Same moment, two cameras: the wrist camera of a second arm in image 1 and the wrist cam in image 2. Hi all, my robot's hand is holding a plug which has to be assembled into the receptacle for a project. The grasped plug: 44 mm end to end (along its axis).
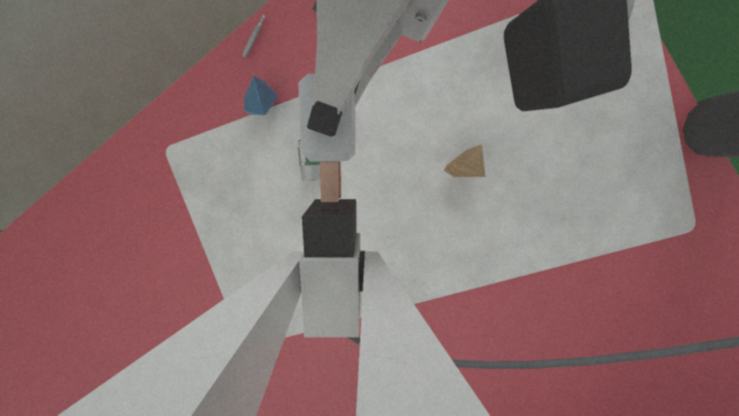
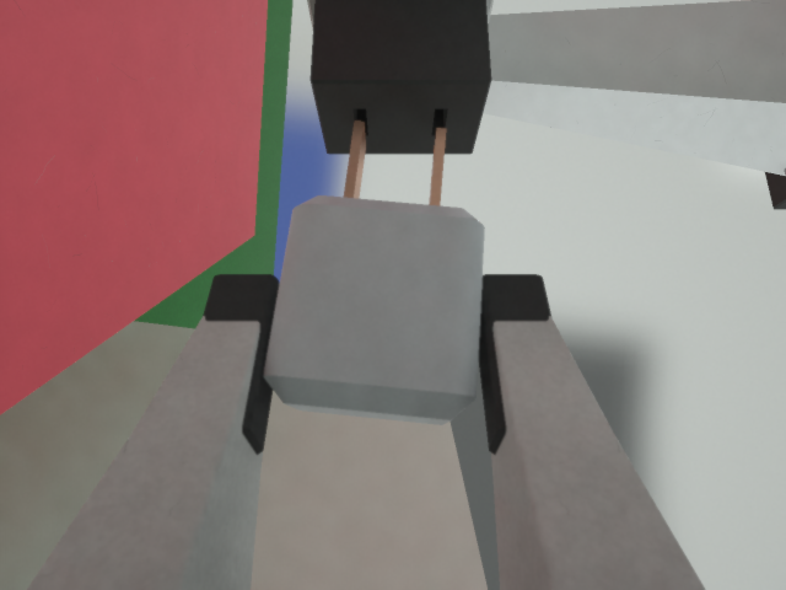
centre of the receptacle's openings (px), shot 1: [331, 206]
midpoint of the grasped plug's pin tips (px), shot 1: [331, 200]
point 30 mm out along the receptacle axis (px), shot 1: [329, 127]
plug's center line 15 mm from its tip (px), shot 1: [331, 161]
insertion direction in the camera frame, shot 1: [0.00, 0.96, 0.26]
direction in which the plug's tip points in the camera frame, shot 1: [0.00, 0.99, 0.17]
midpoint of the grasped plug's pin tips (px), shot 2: [400, 135]
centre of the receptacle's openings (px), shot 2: [400, 122]
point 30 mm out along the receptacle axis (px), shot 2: [400, 300]
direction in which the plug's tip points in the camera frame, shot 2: [0.10, -0.95, 0.29]
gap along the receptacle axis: 2.4 mm
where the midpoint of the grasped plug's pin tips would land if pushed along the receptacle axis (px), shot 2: [400, 122]
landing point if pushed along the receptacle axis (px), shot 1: [332, 206]

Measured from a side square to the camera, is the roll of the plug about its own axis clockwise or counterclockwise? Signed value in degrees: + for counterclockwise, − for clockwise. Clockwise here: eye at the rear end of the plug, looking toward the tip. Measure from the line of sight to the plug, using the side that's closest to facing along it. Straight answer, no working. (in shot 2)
3

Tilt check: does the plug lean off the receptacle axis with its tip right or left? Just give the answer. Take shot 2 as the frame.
right

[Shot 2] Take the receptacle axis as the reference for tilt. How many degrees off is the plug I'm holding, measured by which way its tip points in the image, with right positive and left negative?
6°

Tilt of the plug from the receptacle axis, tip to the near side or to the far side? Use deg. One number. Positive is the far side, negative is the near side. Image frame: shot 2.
0

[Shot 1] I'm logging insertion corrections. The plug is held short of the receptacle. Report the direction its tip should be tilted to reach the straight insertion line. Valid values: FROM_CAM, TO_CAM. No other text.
FROM_CAM

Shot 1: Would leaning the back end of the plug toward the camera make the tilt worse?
No

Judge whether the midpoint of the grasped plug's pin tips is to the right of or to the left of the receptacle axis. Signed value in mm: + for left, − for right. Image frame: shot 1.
-0.1
